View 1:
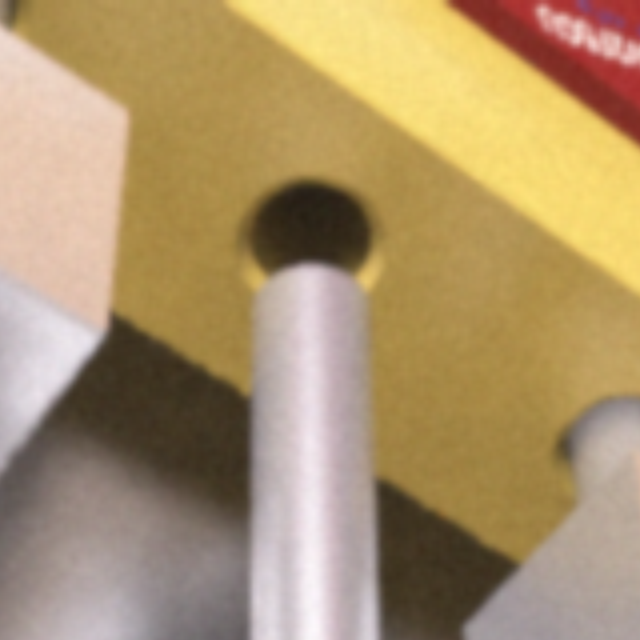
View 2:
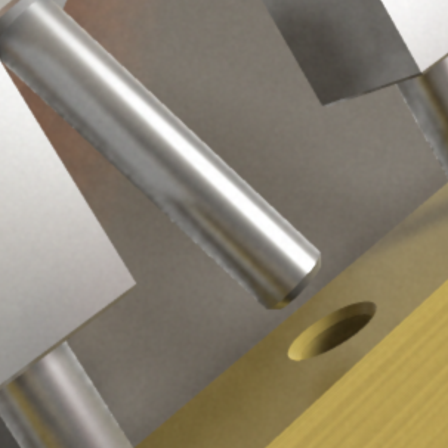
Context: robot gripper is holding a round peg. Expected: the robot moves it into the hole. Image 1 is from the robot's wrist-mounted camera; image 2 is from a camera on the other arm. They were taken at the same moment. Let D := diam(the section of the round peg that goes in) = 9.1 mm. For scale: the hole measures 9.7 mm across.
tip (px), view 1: [311, 297]
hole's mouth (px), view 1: [311, 246]
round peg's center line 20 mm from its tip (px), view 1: [313, 506]
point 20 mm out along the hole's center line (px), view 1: [311, 386]
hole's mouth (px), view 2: [332, 330]
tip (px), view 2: [300, 287]
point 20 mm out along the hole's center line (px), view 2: [246, 185]
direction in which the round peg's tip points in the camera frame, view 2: [0.73, 0.69, 0.04]
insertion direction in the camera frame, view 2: [0.50, 0.86, 0.14]
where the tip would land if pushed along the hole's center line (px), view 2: [326, 332]
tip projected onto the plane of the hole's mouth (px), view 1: [311, 254]
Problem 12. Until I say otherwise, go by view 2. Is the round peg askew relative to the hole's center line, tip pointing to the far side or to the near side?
near side
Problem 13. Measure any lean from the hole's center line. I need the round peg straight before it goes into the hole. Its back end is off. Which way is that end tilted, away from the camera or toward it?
Away from the camera.
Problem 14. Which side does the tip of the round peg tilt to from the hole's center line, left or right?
right
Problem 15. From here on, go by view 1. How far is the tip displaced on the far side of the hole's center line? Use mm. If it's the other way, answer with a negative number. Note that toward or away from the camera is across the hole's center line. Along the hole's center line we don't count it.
0.7
